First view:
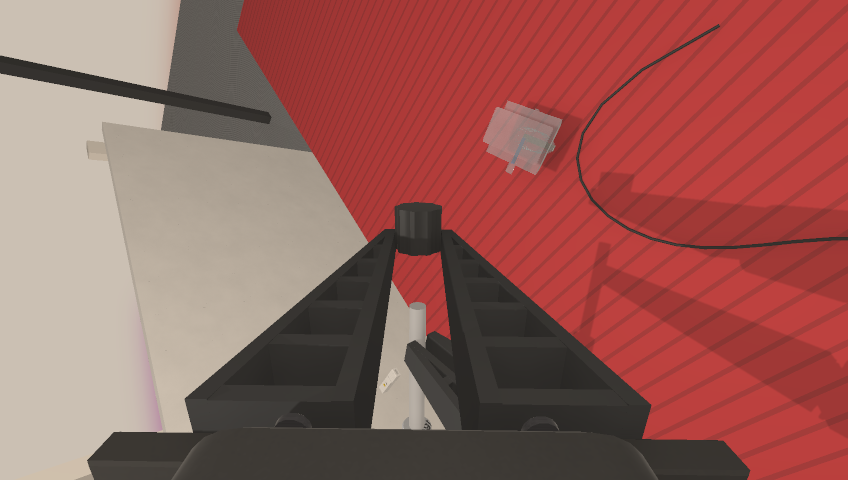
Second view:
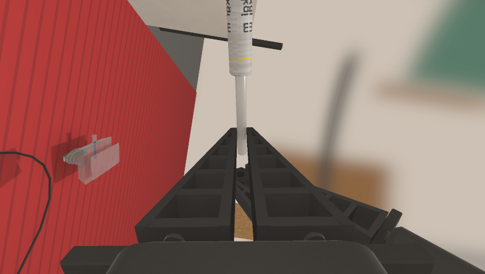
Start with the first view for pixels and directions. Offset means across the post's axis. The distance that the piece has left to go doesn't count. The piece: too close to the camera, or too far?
Too far
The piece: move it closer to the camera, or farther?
Closer
